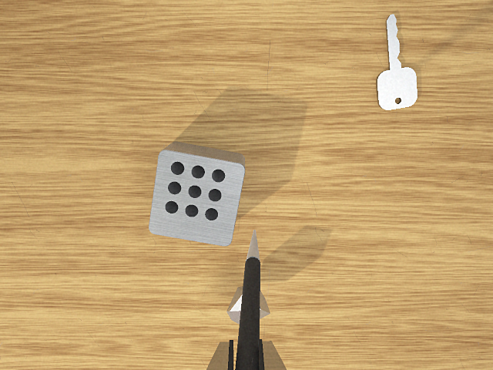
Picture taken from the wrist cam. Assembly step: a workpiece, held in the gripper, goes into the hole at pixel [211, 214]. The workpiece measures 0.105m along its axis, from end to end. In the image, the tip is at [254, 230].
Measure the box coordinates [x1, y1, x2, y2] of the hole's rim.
[205, 208, 218, 220]

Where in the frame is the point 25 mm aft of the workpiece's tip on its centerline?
[253, 254]

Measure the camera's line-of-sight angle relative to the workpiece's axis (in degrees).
23

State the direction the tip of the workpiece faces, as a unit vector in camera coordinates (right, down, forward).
[0.04, -0.29, 0.96]

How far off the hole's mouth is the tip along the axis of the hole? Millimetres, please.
34.7 mm

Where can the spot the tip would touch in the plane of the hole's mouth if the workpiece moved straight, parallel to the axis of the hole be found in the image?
[252, 208]

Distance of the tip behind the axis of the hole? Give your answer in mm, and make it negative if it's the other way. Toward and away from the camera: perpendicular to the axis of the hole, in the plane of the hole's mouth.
-5.1

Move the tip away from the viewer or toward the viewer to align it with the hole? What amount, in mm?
5.1 mm away

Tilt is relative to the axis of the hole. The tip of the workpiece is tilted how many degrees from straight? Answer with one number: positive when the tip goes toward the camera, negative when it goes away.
+3°

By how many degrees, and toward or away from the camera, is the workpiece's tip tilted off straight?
3 degrees, toward the camera.
